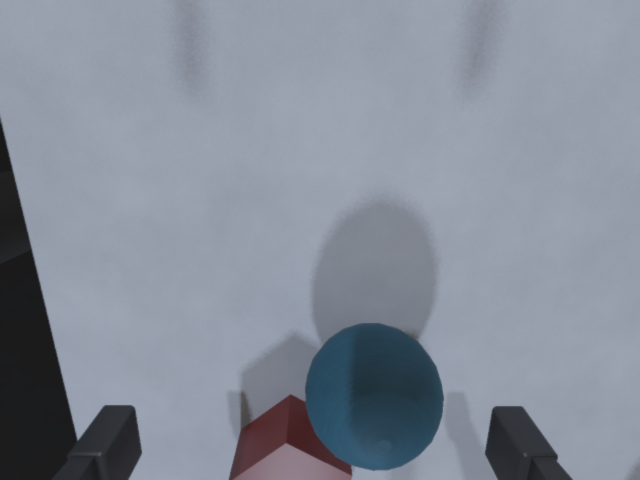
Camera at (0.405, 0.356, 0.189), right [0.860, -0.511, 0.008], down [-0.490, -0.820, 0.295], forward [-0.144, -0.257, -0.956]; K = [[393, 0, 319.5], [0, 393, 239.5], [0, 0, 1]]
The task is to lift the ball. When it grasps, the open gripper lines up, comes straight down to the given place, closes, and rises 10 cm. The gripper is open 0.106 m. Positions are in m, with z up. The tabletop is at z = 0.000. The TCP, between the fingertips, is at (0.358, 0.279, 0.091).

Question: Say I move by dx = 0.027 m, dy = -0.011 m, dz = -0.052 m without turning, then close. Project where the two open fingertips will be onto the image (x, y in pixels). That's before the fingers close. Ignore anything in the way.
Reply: (258, 329) and (505, 330)

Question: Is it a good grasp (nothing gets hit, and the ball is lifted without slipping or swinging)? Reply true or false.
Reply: false
